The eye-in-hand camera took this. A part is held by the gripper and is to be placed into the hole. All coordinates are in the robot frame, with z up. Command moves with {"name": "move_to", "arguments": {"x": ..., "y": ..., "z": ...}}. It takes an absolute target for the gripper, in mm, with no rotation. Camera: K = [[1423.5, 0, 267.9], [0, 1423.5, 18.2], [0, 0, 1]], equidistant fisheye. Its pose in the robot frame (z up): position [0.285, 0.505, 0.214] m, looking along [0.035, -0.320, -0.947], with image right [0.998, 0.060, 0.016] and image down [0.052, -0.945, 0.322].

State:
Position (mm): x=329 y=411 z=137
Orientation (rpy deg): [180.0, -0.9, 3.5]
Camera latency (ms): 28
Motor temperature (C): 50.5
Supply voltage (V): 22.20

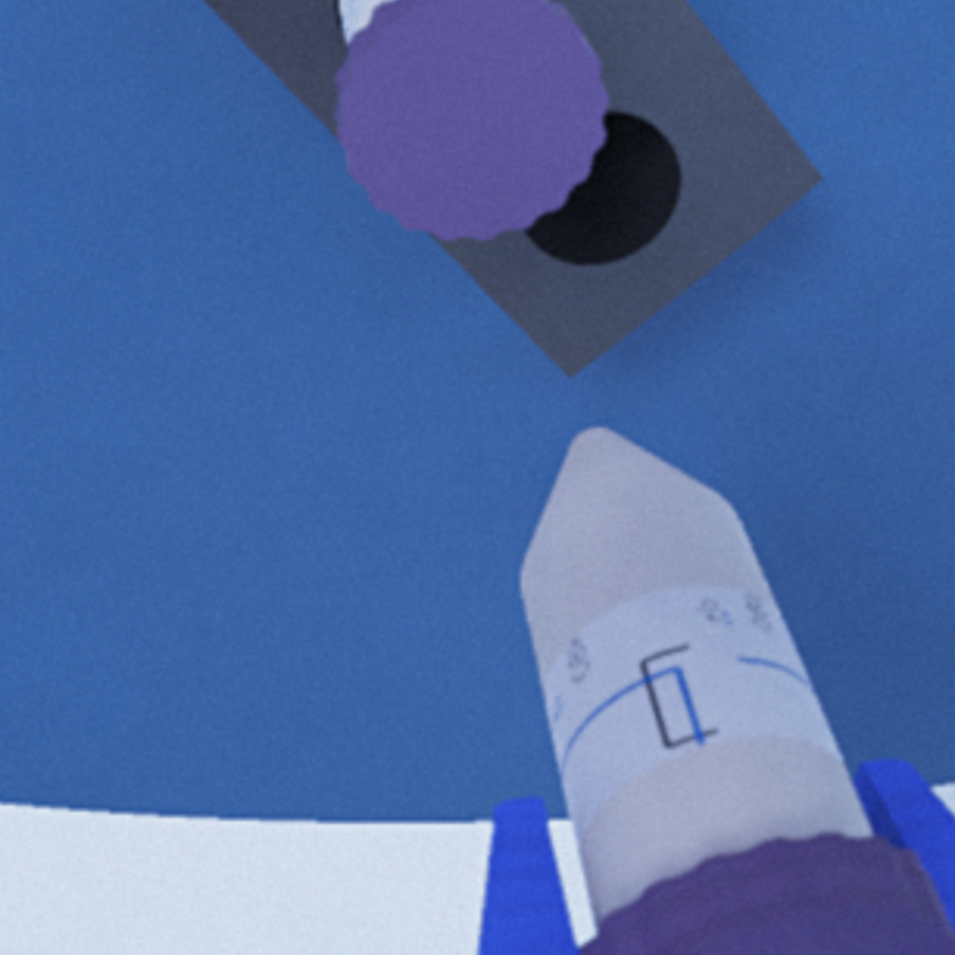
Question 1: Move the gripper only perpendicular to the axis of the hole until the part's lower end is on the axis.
{"name": "move_to", "arguments": {"x": 340, "y": 420, "z": 137}}
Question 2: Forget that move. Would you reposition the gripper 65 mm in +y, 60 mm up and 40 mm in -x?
{"name": "move_to", "arguments": {"x": 289, "y": 476, "z": 197}}
